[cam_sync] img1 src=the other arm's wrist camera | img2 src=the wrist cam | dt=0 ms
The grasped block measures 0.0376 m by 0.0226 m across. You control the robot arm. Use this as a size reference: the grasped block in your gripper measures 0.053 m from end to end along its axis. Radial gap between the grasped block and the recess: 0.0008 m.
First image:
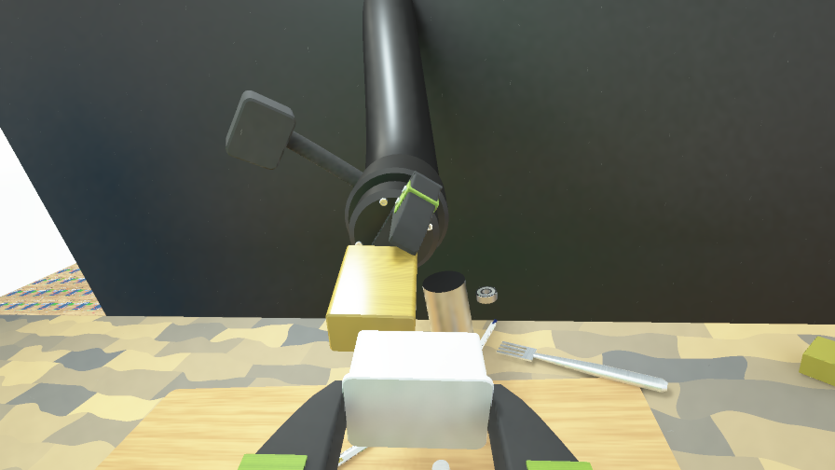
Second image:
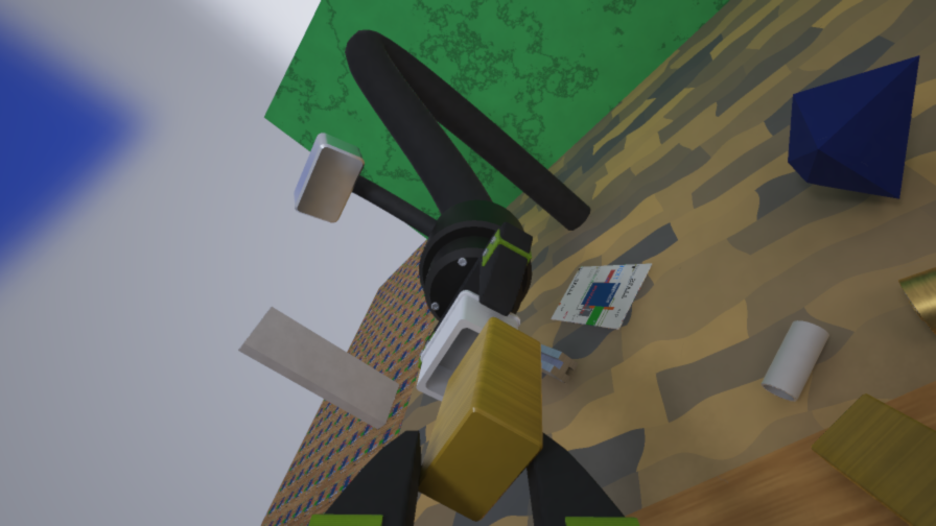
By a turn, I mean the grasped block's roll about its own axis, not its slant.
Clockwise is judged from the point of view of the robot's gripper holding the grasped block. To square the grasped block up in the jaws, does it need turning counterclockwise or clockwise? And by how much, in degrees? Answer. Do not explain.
counterclockwise, 29°
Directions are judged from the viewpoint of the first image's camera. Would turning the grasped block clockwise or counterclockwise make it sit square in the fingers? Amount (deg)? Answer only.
clockwise, 29°
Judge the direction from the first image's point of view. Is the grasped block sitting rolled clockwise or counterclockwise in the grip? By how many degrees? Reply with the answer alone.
counterclockwise, 29°
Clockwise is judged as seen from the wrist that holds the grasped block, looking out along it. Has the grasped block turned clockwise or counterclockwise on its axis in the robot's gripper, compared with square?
clockwise
